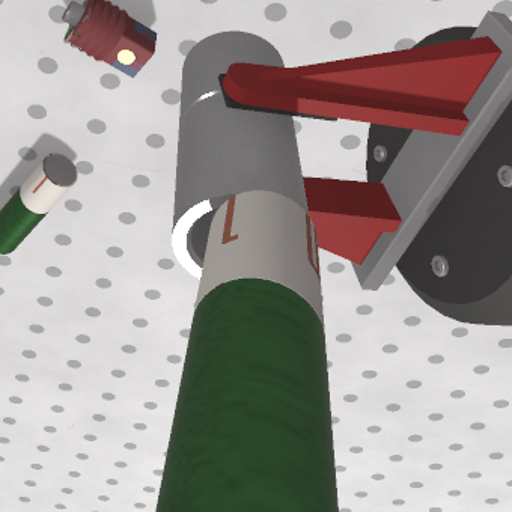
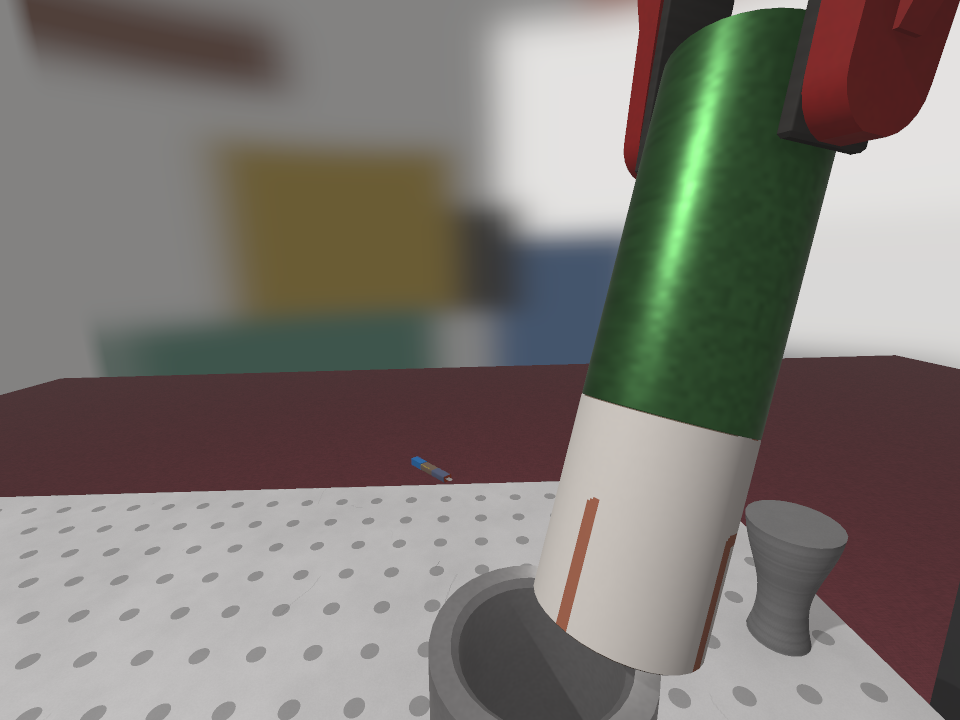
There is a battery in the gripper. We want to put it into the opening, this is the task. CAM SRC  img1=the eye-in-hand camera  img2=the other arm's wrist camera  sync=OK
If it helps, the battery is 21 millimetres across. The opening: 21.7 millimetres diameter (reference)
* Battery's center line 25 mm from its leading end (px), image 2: [662, 423]
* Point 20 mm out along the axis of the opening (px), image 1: [246, 336]
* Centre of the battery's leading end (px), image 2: [613, 614]
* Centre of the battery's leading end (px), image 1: [263, 238]
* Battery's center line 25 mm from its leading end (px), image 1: [257, 330]
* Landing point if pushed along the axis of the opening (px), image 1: [261, 217]
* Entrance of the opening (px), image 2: [540, 640]
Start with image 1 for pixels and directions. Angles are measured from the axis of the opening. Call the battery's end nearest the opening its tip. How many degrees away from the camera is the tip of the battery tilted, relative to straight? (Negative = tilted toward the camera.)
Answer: 17°
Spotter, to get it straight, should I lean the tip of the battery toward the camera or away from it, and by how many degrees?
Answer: Toward the camera, 17°
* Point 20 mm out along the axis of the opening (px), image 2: [545, 503]
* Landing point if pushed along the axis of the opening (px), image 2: [611, 647]
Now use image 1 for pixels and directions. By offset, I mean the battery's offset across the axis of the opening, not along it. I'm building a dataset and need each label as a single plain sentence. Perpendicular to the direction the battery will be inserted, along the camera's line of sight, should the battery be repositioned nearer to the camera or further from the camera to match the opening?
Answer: It should be repositioned further from the camera.
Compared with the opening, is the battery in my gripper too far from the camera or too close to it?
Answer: It's too close to the camera.
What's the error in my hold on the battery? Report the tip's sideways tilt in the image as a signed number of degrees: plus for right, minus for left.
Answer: 5°
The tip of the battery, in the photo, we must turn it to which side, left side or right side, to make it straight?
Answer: left
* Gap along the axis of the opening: 5.1 mm
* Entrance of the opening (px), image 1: [241, 244]
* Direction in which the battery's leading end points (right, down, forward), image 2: [-0.24, 0.97, 0.01]
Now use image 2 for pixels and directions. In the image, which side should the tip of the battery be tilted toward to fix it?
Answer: Right
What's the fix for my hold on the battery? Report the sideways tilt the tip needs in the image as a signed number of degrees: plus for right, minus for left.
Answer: 11°
